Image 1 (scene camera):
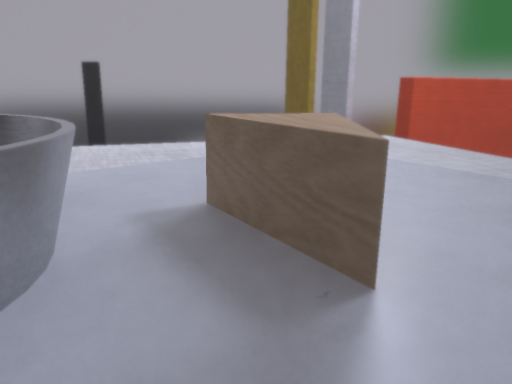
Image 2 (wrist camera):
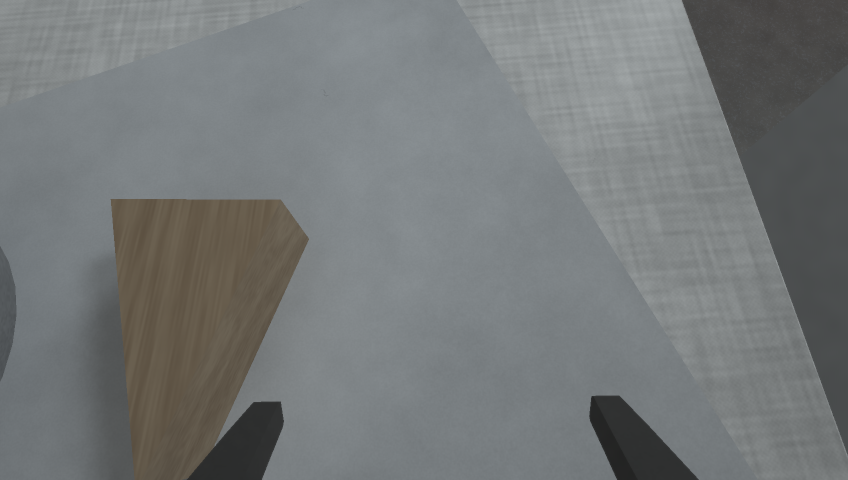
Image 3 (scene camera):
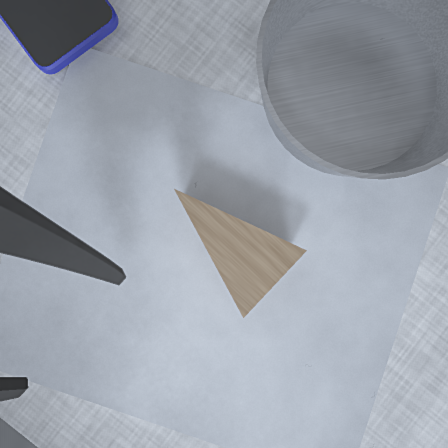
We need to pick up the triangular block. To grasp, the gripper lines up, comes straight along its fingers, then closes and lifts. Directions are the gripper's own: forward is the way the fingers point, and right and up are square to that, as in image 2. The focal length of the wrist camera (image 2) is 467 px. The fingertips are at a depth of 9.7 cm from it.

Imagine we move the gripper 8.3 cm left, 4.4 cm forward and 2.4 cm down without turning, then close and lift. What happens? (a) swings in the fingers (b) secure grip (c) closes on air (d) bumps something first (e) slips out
b

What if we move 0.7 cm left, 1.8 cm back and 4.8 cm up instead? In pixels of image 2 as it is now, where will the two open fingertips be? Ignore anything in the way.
(150, 217) and (616, 205)

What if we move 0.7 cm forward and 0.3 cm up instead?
(289, 379) and (581, 374)
